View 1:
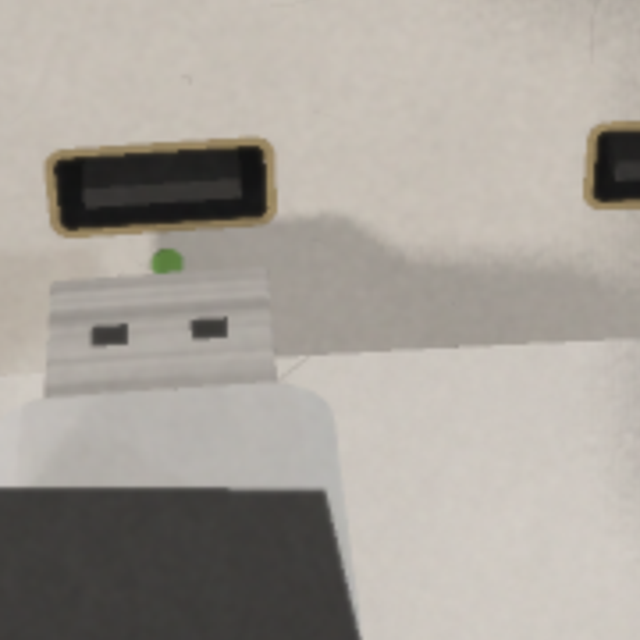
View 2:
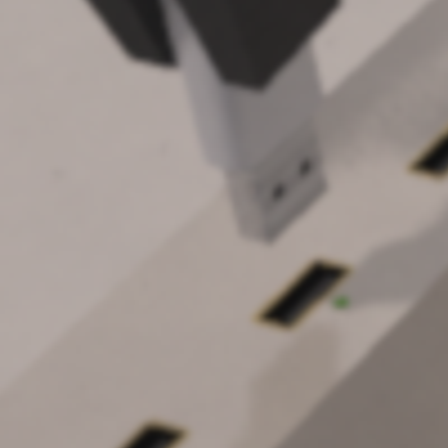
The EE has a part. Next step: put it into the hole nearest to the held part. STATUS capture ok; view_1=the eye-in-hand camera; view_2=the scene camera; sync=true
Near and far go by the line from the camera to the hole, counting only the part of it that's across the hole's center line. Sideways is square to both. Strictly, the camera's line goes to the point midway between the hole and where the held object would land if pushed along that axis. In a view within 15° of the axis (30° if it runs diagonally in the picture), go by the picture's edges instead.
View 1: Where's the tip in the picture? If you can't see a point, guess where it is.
(161,304)
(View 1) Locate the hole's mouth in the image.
(161,187)
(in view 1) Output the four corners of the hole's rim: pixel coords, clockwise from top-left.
(52,158), (265,144), (267,217), (60,231)
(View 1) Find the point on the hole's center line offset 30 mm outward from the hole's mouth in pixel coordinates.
(164,515)
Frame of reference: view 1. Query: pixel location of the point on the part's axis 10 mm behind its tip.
(163,415)
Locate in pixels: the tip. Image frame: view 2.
(284,214)
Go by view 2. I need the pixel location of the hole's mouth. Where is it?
(303,294)
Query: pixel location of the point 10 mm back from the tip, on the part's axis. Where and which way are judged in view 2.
(268,145)
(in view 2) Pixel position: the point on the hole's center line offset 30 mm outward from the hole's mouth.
(254,88)
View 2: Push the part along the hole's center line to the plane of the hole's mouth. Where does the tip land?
(304,294)
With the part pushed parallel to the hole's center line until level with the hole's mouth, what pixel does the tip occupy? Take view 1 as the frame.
(160,189)
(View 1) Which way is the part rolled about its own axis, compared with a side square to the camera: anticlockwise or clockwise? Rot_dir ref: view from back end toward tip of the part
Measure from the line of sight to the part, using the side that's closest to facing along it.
anticlockwise
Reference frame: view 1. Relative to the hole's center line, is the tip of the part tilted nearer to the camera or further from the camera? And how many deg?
0.0°
